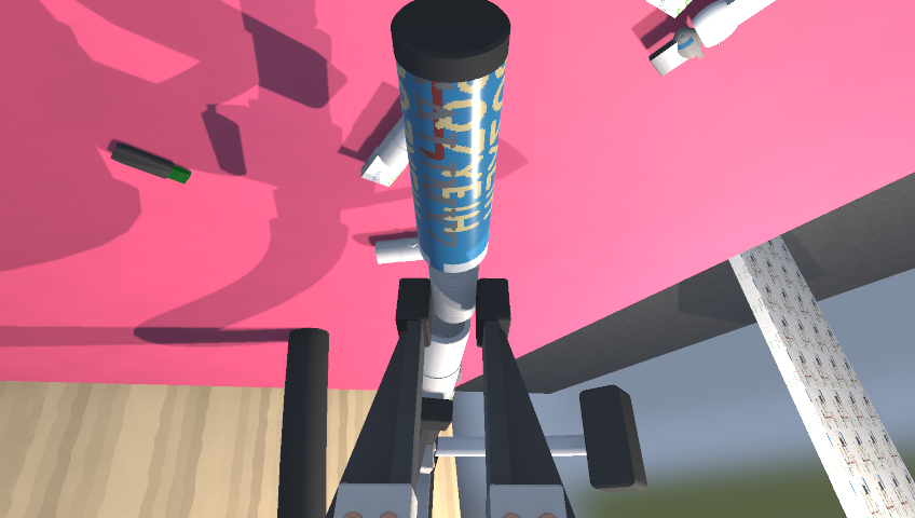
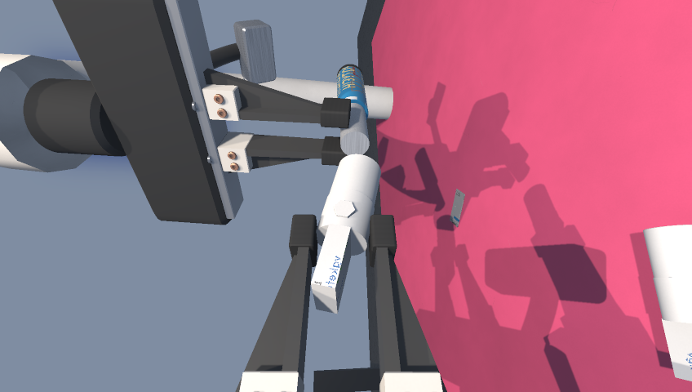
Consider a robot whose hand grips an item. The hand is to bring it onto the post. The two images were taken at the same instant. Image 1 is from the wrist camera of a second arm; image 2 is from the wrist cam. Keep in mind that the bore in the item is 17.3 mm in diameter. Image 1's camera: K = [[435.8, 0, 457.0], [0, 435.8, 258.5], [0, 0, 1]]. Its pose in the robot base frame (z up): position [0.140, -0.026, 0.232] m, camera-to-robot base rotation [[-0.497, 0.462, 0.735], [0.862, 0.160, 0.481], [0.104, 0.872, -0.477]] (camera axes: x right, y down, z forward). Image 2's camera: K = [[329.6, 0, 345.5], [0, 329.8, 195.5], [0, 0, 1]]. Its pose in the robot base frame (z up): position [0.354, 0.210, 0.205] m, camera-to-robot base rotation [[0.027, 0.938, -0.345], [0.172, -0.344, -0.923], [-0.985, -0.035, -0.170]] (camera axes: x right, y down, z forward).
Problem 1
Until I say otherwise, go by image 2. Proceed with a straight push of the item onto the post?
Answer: Not yet. Swing the item's back end 14 degrees right and 8 degrees towards the camera, pivoting on its leading end. Shift the item 1 mm left and 4 mm towards the camera. Then push it straight on.

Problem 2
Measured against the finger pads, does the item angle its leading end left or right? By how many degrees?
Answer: 12 degrees right
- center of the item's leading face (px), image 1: (443, 320)
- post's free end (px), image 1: (454, 303)
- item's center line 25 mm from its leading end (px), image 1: (436, 356)
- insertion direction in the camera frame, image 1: [0.00, -0.56, -0.83]
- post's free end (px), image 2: (354, 144)
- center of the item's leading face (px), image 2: (359, 170)
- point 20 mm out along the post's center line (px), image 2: (356, 165)
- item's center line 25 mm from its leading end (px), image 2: (349, 206)
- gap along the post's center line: 18 mm
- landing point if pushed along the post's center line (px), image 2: (358, 151)
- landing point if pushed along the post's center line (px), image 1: (442, 298)

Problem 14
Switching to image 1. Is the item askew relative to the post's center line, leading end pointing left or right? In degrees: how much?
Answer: 10 degrees right
